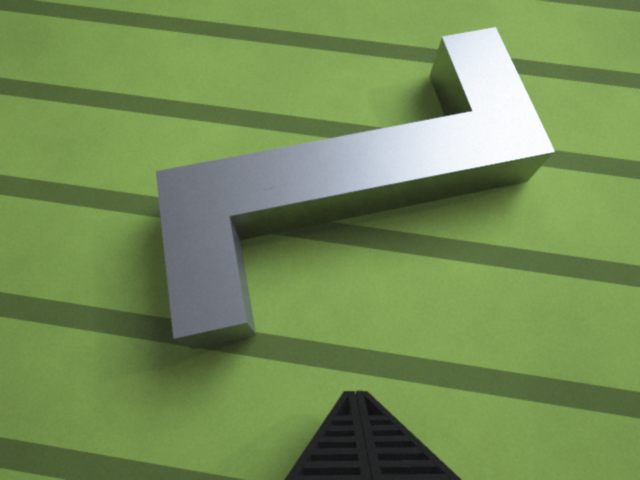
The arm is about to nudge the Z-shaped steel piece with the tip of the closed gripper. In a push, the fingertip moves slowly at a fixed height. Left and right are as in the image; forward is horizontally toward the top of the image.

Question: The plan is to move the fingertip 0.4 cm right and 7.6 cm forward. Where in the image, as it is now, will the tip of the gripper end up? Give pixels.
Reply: (360, 157)

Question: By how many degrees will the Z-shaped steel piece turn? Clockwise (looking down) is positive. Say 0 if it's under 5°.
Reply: 0
